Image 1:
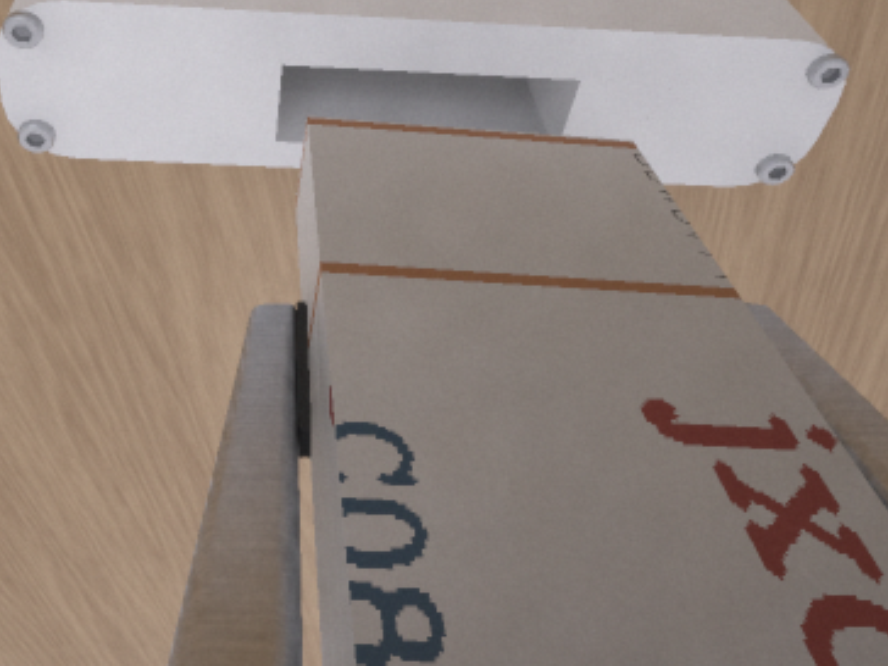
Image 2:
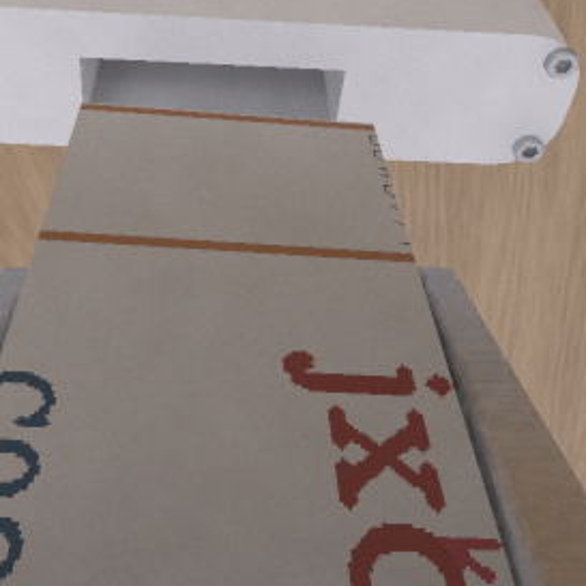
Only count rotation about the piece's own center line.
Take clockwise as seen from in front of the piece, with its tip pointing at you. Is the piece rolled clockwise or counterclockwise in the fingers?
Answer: Counterclockwise

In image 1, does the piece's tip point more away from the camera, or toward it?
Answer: Away

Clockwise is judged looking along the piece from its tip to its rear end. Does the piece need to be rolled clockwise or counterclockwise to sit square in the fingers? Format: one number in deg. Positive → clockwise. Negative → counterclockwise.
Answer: 6
